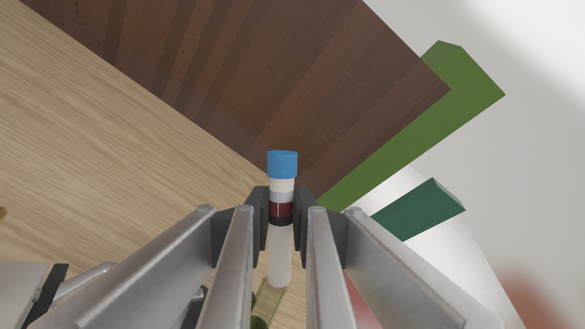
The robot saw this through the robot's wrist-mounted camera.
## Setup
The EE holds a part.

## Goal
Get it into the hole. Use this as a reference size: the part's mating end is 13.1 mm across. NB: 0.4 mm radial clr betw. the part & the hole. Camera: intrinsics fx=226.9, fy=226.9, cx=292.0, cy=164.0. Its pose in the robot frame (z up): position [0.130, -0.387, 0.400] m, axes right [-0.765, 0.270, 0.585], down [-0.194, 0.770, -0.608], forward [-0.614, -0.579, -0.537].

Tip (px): (279, 280)
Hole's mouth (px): (274, 285)
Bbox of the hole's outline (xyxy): [263, 276, 284, 294]
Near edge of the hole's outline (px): (271, 292)
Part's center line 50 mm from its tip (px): (281, 198)
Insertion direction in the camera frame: [-0.38, 0.91, 0.18]
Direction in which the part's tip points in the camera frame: [-0.03, 0.98, 0.20]
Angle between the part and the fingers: 90°
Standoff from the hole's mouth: 9.9 mm
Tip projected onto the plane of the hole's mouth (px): (273, 294)
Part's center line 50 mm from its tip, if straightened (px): (312, 204)
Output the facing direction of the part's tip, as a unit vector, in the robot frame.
[-0.28, 0.63, -0.72]
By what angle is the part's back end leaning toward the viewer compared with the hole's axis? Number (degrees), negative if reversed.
5
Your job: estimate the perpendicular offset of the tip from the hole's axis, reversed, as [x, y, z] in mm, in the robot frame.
[-4.4, -5.2, -2.9]
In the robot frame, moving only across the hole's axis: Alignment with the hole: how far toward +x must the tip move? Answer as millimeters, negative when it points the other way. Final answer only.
-4.4
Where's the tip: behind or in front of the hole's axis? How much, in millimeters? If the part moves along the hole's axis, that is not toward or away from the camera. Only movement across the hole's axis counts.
In front, 7.2 mm
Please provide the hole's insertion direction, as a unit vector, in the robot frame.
[0.00, 0.49, -0.87]
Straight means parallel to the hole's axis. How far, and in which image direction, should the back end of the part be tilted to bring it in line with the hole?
20° to the right
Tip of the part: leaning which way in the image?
Right
